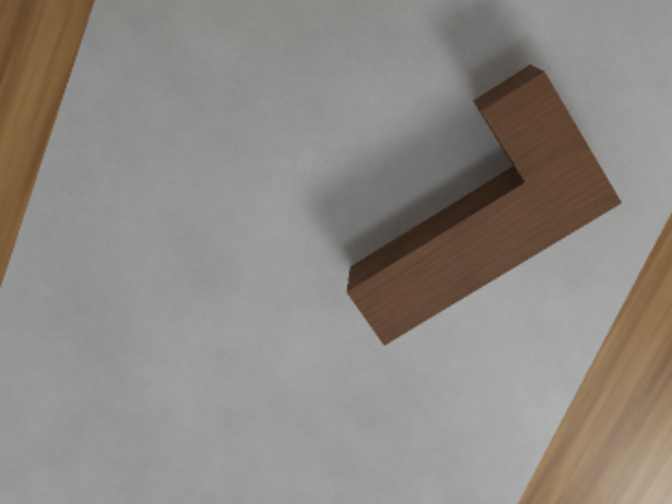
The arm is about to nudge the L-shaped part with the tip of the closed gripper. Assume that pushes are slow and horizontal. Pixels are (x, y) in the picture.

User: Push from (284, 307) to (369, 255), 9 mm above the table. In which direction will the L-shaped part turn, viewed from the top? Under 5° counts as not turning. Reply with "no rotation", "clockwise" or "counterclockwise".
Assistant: no rotation
